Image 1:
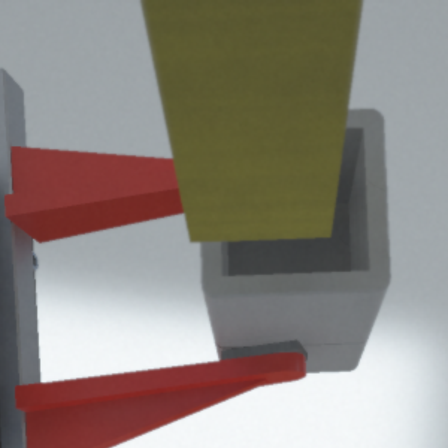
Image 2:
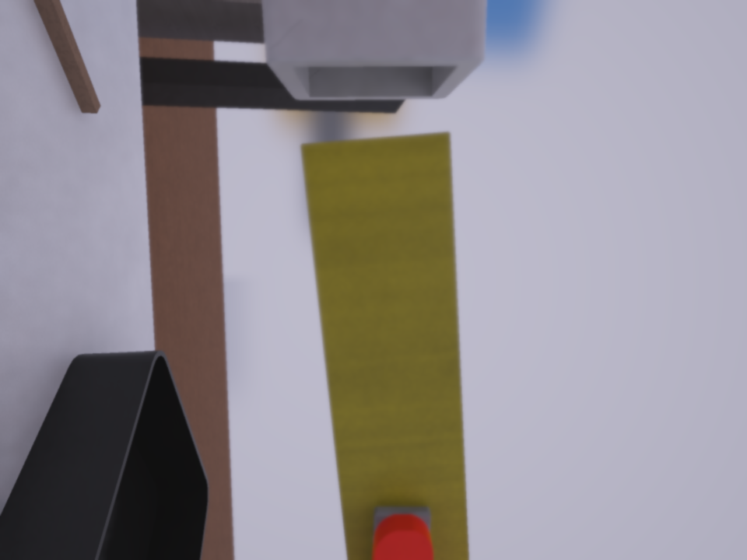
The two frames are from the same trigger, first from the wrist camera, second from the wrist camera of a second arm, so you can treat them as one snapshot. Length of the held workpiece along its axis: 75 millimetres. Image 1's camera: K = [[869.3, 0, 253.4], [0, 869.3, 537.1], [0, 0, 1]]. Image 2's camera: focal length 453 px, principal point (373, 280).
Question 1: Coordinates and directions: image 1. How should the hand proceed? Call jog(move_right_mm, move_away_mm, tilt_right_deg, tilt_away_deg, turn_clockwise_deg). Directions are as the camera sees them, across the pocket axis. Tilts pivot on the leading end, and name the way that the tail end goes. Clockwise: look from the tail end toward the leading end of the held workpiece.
jog(5.6, 0.5, 0, -4, 0)
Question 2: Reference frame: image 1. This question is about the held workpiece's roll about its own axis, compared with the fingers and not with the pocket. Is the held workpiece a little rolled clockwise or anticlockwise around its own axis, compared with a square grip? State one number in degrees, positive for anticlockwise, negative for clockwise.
0
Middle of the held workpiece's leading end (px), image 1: (258, 174)
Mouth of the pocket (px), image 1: (293, 201)
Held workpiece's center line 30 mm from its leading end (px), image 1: (253, 38)
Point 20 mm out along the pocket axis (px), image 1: (296, 139)
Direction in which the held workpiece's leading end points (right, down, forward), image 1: [0.02, 0.13, 0.99]
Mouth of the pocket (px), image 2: (372, 83)
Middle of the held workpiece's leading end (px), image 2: (373, 143)
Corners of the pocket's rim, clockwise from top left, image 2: (291, 66), (458, 65), (432, 96), (309, 97)
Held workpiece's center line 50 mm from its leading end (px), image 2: (395, 418)
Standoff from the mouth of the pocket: 10 mm
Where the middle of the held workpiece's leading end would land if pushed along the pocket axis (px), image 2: (372, 76)
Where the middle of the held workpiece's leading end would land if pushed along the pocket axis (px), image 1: (259, 204)
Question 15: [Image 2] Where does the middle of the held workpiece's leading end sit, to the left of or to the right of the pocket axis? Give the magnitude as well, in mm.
0 mm
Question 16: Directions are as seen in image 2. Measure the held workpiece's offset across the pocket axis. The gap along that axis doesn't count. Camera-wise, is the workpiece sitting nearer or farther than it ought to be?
nearer
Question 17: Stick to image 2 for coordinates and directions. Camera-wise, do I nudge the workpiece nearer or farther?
farther
